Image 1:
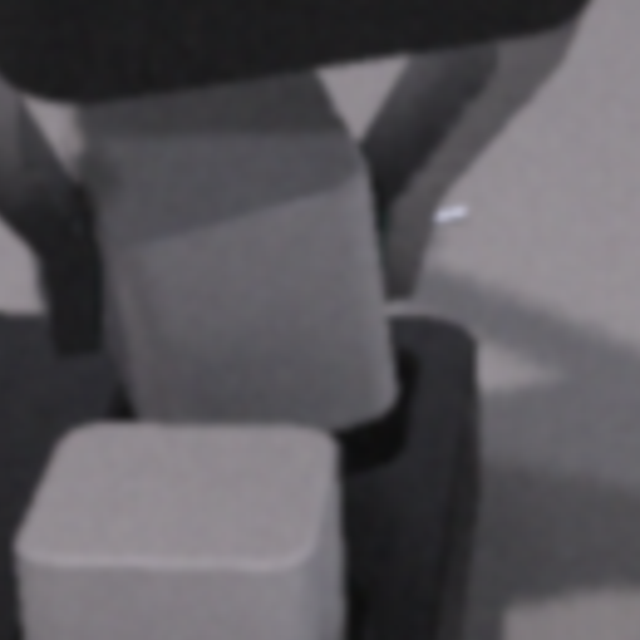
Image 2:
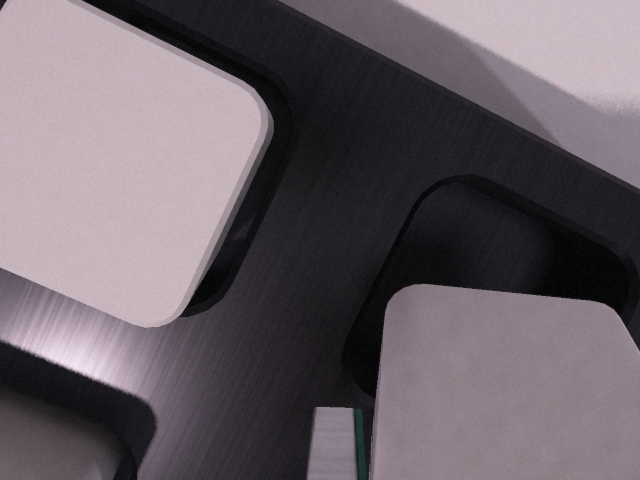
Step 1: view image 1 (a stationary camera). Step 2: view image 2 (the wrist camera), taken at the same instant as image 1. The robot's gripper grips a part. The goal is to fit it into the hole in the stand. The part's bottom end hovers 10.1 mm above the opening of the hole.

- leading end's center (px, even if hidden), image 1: [249, 366]
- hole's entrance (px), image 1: [261, 402]
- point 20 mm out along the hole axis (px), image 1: [254, 285]
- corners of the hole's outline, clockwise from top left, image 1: [144, 340], [417, 343], [392, 473], [92, 467]
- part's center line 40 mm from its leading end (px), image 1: [212, 165]
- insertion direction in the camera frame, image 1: [0.07, 0.91, 0.42]
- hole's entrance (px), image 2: [491, 325]
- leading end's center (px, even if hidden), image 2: [487, 384]
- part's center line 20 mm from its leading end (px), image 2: [504, 473]
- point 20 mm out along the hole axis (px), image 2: [534, 364]
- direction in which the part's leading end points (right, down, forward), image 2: [0.11, -0.43, 0.89]
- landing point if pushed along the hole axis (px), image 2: [470, 363]
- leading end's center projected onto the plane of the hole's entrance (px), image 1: [252, 426]
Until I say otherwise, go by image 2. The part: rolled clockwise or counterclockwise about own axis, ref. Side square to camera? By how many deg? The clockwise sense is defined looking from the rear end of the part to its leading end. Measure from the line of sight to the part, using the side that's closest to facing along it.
clockwise, 17.6 degrees
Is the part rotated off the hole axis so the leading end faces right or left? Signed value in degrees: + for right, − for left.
10.2
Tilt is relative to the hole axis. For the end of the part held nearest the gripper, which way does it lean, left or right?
left
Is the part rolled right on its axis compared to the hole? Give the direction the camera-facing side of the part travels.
no
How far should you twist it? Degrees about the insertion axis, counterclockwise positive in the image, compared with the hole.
-22.5
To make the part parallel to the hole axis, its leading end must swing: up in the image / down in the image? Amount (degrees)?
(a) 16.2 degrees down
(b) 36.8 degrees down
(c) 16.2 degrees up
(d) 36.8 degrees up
a
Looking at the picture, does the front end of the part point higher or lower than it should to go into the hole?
higher
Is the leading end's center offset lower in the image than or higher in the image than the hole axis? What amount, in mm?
lower, 7.2 mm
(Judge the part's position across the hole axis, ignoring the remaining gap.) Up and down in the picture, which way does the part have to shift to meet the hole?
Up
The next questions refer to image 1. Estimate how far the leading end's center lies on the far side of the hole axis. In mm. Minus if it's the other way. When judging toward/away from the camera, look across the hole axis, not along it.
-8.0
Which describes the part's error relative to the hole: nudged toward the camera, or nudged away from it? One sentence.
It's nudged toward the camera.
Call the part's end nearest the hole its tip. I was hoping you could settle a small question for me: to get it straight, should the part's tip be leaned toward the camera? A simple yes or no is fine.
Yes
